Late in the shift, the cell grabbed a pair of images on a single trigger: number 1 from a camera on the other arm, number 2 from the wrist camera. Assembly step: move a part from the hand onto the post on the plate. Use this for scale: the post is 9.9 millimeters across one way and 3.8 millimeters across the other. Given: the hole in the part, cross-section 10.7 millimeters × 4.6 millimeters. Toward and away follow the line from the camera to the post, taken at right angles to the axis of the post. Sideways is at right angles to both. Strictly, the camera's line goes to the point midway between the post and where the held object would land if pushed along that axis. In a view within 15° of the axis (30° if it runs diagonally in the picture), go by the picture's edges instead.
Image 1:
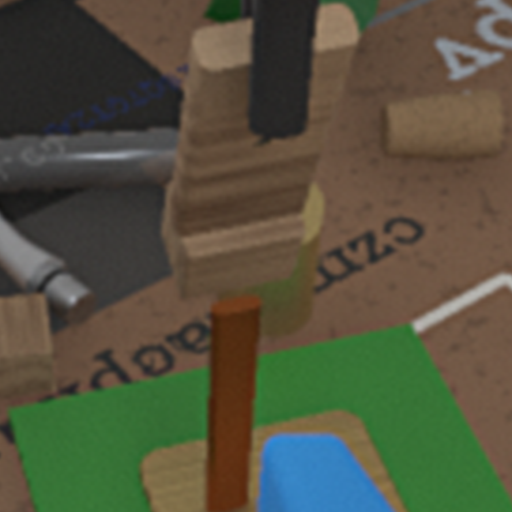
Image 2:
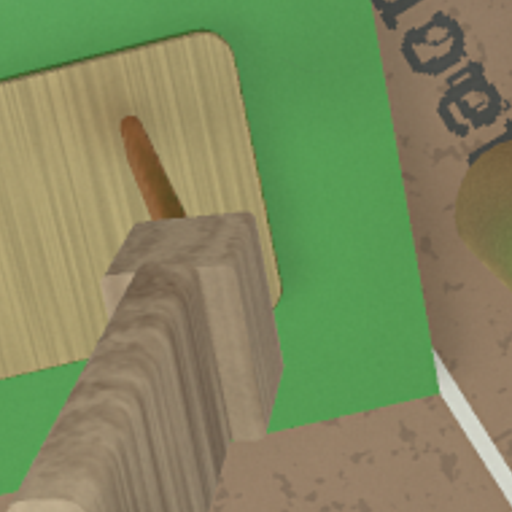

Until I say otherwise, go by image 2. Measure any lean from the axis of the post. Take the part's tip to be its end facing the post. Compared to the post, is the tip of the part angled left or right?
Right.
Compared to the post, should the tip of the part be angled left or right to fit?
Left.
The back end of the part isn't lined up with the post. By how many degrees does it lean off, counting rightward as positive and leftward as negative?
-19°
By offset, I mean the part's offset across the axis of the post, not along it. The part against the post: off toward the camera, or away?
toward the camera
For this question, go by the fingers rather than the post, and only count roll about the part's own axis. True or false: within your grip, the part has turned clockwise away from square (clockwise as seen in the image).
False
